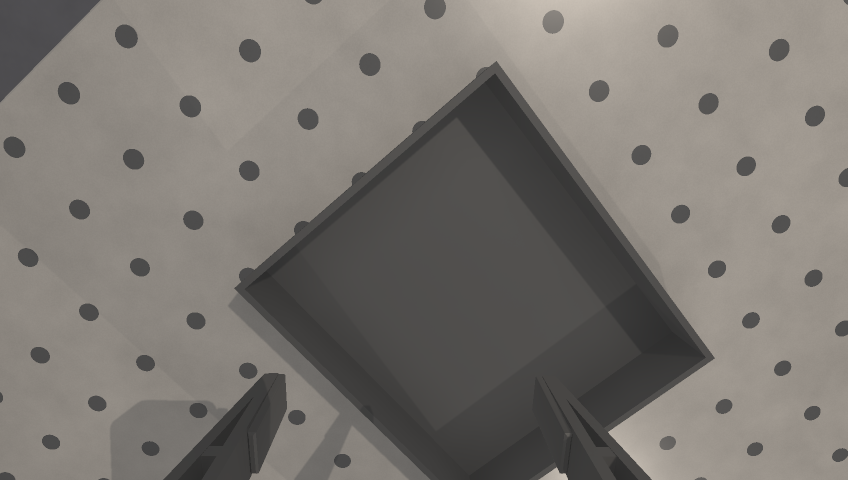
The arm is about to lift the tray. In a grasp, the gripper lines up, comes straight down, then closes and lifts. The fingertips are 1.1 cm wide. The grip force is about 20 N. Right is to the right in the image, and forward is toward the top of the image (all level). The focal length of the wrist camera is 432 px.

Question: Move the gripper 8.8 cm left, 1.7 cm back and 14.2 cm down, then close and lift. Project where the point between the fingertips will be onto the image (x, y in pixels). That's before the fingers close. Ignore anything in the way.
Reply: (261, 278)

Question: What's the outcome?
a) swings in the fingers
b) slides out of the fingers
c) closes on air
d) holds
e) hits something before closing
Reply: d
